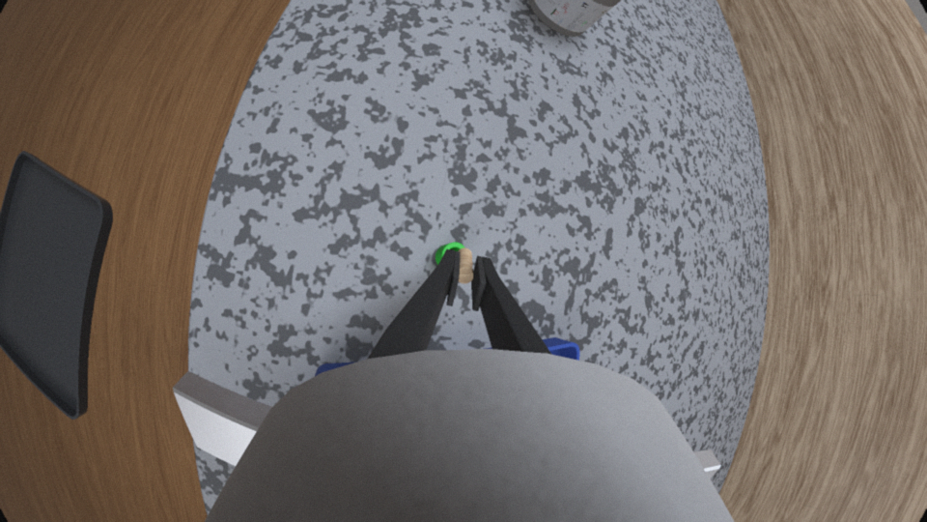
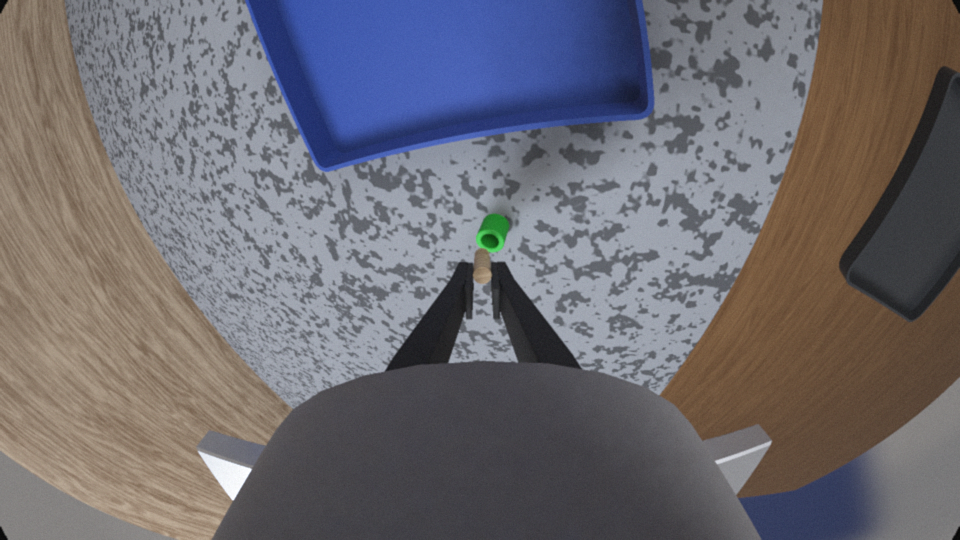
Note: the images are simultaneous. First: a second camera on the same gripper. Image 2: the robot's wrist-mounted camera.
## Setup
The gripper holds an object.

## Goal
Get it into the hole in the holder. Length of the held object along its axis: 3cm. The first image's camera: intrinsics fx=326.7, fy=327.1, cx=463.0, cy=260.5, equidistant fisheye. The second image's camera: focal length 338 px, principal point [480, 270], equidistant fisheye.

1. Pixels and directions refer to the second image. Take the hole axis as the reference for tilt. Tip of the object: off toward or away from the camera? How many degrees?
Away, 27.5°

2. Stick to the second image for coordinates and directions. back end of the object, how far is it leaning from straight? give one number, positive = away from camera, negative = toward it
-27.5°

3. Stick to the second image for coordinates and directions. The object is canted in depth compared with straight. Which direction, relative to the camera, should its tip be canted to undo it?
Toward the camera

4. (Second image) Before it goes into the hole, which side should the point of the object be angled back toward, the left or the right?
It should be angled back toward the right.

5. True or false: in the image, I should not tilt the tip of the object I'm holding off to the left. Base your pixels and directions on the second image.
True

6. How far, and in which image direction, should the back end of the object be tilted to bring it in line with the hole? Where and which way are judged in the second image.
6.1° to the left

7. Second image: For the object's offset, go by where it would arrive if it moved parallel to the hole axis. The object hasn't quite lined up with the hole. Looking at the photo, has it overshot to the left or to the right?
It has overshot to the left.

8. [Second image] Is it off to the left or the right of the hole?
left

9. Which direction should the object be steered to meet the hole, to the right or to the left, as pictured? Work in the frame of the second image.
It should be steered to the right.
